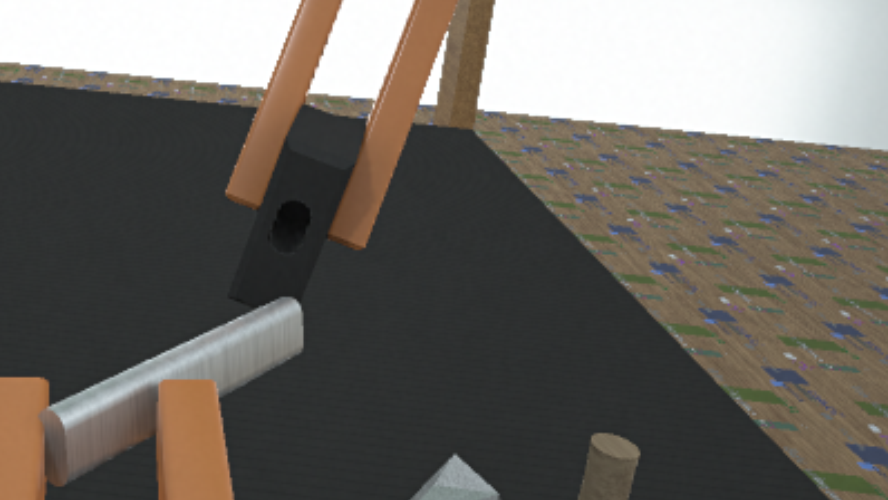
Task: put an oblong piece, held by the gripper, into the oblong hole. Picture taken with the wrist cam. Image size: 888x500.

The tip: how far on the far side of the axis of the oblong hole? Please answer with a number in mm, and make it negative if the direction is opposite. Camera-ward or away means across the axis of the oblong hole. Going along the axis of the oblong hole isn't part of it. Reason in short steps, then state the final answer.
Tip at (290, 325), oblong hole at (289, 227)
Gap along the axis ≈ 25.4 mm
Pushed straight in, it lands at (307, 270)
Its miss has a component of 33.8 px further from the camera
Scale that way ≈ 4.0 px/mm
Offset = 33.8 / 4.0 = 8.4 mm
Final answer: +8.4
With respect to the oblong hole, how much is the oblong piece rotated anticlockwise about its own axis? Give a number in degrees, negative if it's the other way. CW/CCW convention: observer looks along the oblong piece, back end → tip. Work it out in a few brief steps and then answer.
Across its tip, its midline runs from (288, 296) to (291, 354)
Matched to the oblong hole, that would run from (299, 301) to (280, 349)
So it's rolled about 26° anticlockwise
Final answer: +26
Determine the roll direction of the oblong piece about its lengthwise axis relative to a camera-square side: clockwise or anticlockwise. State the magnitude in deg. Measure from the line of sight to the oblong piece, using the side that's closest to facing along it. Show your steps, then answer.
Across its tip, its midline runs from (288, 296) to (291, 354)
Square to the camera, that would run from (275, 298) to (304, 353)
So it's rolled about 31° clockwise
Final answer: clockwise, 31°
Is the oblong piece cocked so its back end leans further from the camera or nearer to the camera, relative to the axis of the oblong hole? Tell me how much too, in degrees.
0°
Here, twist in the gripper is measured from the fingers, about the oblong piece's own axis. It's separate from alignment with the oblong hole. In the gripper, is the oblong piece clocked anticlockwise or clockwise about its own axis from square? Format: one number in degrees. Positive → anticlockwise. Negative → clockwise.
+7
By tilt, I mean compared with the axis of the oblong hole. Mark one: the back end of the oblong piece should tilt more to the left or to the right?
right
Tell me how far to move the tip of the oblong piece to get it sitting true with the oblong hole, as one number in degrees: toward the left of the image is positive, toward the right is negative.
25°
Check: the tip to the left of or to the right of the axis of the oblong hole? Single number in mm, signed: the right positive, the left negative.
+6.9
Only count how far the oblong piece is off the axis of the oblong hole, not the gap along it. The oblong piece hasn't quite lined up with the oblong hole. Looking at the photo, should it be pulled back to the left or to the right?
It should be pulled back to the left.
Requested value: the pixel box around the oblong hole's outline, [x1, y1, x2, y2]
[269, 201, 310, 253]
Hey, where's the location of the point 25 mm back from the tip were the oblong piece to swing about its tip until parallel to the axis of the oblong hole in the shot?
(268, 393)
